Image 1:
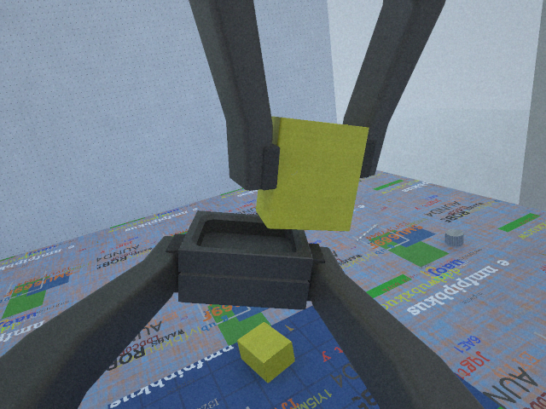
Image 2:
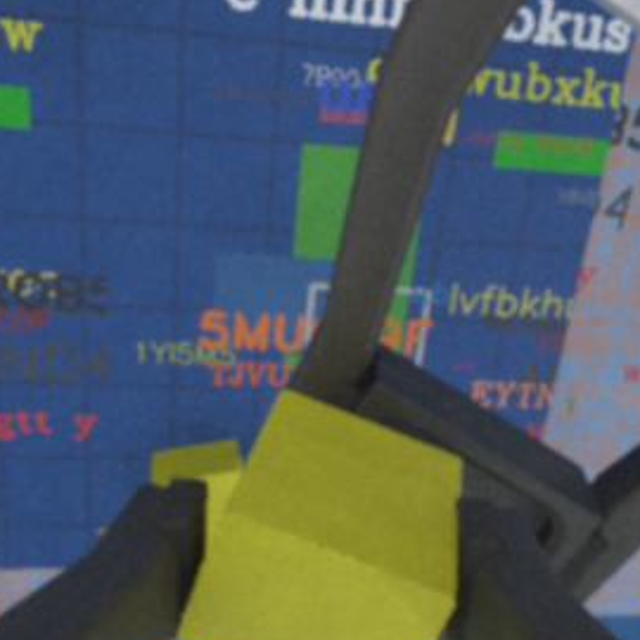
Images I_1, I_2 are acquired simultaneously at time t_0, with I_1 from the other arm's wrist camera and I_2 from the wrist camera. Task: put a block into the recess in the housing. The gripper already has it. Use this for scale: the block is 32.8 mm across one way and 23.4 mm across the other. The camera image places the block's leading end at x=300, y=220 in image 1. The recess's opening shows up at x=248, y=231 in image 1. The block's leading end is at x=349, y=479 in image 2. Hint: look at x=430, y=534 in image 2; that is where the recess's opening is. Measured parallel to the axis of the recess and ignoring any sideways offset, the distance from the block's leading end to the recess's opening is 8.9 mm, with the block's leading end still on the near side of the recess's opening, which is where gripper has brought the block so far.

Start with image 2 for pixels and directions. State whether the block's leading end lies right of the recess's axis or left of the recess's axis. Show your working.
Leading end at x=349, y=479, recess at x=430, y=534
Gap along the axis ≈ 8.9 mm
Pushed straight in, it lands at x=352, y=457
Its miss has a component of 81.3 px left
Scale that way ≈ 5.45 px/mm
Offset = 81.3 / 5.45 = 14.9 mm
Answer: Left
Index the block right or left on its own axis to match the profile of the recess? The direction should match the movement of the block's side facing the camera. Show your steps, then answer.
Across its leading end, its midline runs from x=260, y=444 to x=437, y=513
Matched to the recess, that would run from x=267, y=429 to x=428, y=527
So it's rolled about 11° left
Answer: Right
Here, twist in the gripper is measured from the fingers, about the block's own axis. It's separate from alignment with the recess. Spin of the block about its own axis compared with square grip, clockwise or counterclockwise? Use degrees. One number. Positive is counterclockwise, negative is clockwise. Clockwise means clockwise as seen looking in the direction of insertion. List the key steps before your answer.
Across its leading end, its midline runs from x=260, y=444 to x=437, y=513
Square in the fingers, that would run from x=255, y=467 to x=444, y=491
So it's rolled about 16° clockwise
Answer: -16
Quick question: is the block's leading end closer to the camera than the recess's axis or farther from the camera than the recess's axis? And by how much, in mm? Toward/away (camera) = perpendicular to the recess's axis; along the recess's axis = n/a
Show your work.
Image 2: leading end at x=349, y=479, recess at x=430, y=534
Image 1: leading end at x=300, y=220, recess at x=248, y=231
Let g be the gap along the axis, d the offset away from image 2's camera, and s the offset to the right in image 2
s ≈ -14.9 mm
In image 2 it looks -9.9 mm out along the axis: 0.49 g + 0.87 d + 0.07 s = -9.9
In image 1 it looks 5.9 mm out along the axis: 0.91 g + 0.35 d - 0.21 s = 5.9
Solving: g = 8.9 mm, d = -15.2 mm
Answer: Closer, 15.2 mm
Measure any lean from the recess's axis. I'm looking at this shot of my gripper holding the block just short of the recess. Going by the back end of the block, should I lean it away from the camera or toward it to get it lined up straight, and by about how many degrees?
Toward the camera, 3°
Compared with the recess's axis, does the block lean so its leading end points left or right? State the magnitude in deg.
Right, 4°
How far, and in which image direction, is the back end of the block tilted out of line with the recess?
4° to the left
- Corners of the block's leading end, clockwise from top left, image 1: x=255, y=209, x=327, y=213, x=350, y=231, x=267, y=228
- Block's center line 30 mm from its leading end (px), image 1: x=311, y=145
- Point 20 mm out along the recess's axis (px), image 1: x=251, y=186
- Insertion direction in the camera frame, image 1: [-0.08, 0.94, 0.34]
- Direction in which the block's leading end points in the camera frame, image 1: [-0.11, 0.96, 0.26]
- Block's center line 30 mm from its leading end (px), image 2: x=322, y=582
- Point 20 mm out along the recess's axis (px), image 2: x=433, y=594
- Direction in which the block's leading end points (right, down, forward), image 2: [0.10, -0.42, 0.90]
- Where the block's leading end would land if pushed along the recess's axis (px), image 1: x=297, y=240
